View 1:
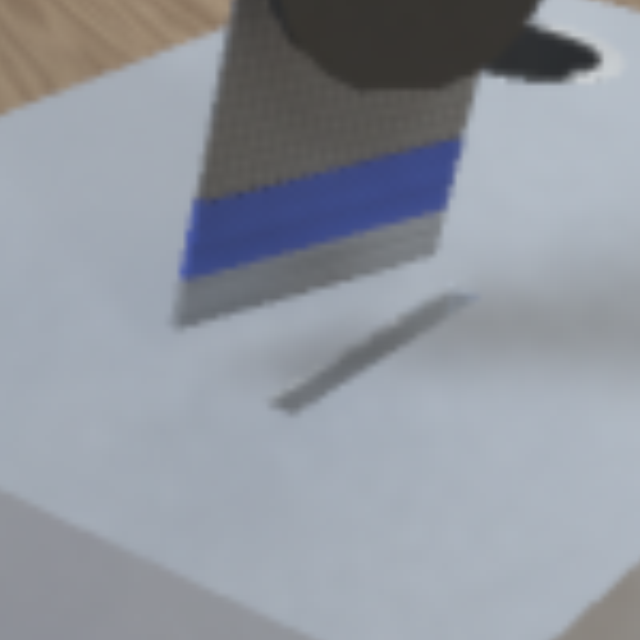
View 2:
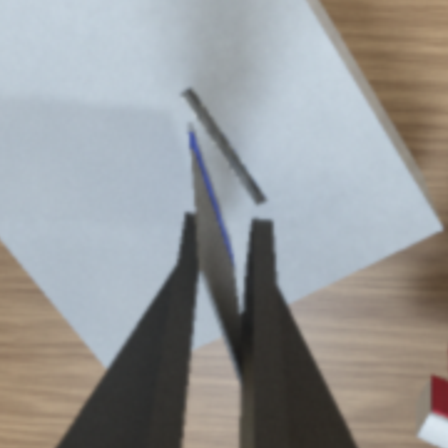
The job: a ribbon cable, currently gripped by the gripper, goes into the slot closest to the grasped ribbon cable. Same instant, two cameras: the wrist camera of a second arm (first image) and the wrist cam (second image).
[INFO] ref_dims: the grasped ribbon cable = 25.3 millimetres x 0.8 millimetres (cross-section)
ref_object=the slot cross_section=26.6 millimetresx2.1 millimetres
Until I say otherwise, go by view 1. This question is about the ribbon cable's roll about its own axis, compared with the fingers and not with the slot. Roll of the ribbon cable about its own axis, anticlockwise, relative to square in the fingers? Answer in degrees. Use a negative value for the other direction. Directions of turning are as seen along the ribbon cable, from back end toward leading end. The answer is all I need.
+21
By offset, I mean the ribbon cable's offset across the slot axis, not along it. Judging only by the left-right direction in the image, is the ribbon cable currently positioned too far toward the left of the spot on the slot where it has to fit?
Yes
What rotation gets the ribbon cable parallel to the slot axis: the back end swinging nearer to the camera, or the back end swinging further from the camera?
further
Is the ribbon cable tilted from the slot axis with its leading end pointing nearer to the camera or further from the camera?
further
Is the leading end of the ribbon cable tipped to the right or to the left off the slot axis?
left
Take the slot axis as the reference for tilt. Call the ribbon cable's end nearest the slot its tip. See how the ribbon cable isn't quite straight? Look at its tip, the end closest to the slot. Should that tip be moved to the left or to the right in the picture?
Right
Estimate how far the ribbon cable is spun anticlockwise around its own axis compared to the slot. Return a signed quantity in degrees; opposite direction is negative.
-15
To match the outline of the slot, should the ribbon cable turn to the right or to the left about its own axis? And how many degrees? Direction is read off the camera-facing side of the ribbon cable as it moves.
right, 15 degrees
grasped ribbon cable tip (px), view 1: [307, 288]
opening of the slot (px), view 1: [377, 345]
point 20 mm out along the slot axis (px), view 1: [421, 87]
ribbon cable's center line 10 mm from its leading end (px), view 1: [334, 166]
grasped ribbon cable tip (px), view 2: [210, 182]
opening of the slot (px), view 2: [224, 148]
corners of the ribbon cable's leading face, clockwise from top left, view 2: [188, 124], [192, 122], [230, 237], [226, 239]
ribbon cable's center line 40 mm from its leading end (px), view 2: [225, 324]
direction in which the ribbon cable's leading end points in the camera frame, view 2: [-0.08, -0.36, 0.93]
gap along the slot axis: 4 mm
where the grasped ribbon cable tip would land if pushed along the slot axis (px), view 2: [210, 172]
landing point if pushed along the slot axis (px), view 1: [300, 336]
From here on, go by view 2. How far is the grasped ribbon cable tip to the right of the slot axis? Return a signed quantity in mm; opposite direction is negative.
-2
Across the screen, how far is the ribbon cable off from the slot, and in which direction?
2 mm to the left
